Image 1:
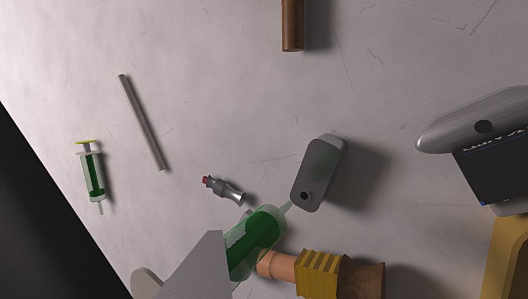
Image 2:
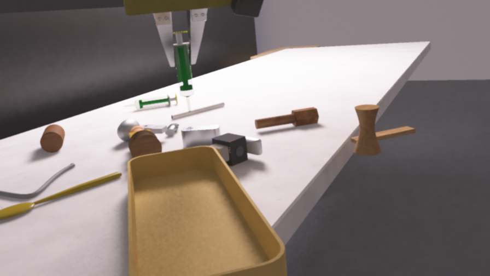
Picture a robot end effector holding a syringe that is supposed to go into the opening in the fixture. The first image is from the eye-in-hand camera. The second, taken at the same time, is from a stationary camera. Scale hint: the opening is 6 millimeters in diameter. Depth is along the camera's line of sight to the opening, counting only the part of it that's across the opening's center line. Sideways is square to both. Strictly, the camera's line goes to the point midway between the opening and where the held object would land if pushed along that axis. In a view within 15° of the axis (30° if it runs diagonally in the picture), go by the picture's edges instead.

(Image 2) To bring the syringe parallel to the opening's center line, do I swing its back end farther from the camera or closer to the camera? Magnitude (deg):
1 degree closer
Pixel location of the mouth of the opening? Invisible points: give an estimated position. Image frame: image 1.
[304, 195]
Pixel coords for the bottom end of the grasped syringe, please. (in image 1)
[289, 203]
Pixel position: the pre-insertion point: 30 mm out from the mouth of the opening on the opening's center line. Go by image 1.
[285, 214]
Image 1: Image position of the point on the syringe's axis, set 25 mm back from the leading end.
[269, 222]
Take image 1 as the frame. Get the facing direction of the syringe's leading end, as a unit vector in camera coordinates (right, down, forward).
[0.51, -0.22, 0.83]
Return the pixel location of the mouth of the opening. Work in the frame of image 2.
[189, 127]
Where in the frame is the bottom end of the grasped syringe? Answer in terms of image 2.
[189, 111]
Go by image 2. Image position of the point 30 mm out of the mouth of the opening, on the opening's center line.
[186, 105]
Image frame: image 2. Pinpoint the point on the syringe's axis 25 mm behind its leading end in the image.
[187, 93]
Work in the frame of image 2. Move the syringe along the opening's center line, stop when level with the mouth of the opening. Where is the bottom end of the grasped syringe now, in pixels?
[191, 126]
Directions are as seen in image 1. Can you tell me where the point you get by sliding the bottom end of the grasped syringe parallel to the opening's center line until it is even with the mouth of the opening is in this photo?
[302, 191]
